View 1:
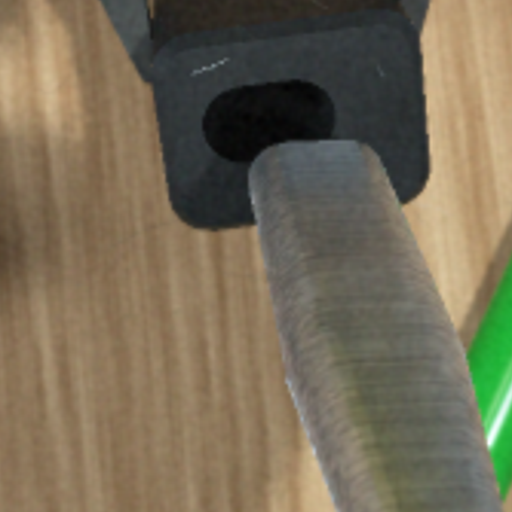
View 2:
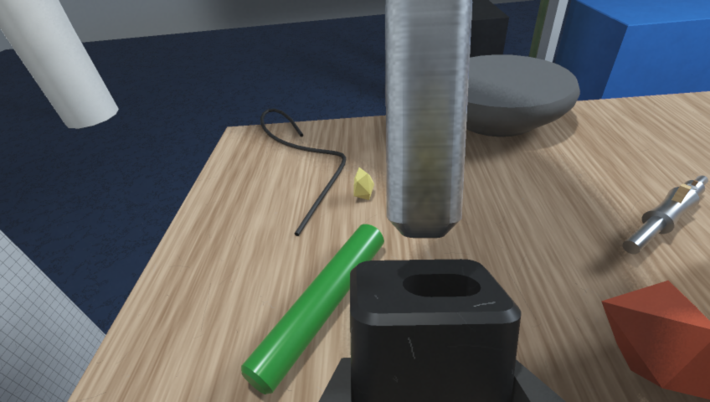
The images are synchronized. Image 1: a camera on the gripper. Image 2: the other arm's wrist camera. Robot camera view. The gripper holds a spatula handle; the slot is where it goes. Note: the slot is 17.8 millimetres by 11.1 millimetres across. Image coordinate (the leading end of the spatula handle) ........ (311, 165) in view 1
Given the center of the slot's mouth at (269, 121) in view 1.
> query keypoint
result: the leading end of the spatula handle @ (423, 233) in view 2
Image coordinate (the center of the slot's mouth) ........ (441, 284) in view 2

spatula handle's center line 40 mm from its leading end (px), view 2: (427, 43)
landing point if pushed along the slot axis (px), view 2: (421, 281)
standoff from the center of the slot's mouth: 12.0 mm

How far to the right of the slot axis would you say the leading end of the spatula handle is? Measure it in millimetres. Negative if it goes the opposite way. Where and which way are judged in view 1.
+4.0

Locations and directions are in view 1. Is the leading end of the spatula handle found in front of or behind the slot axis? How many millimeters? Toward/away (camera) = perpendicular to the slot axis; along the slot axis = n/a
behind, 2.1 mm
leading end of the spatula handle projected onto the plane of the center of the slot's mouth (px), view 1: (302, 129)
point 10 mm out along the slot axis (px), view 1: (275, 151)

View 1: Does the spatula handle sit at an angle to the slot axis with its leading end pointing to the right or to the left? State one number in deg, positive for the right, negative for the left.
-1

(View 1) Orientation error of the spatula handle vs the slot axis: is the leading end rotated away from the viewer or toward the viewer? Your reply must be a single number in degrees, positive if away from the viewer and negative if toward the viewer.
0

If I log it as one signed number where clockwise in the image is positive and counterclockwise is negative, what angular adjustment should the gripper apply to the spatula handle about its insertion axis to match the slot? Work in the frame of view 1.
-6°

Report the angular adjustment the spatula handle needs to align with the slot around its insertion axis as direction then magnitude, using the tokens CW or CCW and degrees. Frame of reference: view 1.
CCW 6
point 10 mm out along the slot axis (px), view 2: (443, 244)
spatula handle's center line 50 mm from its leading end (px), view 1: (381, 385)
